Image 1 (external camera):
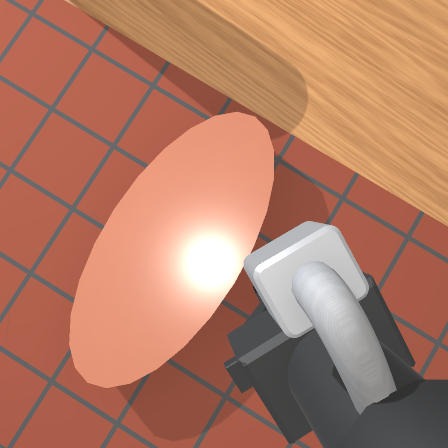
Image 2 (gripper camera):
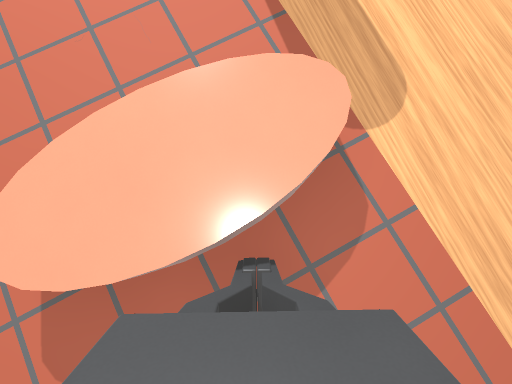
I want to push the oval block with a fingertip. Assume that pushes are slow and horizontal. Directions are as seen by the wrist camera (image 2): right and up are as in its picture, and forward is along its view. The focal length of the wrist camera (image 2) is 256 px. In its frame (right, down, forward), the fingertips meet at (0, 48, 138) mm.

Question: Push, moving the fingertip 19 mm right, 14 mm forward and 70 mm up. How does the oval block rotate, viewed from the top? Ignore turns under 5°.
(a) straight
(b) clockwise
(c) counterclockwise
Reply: c

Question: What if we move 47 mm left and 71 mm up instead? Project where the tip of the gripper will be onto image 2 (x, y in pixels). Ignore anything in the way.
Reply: (169, 149)
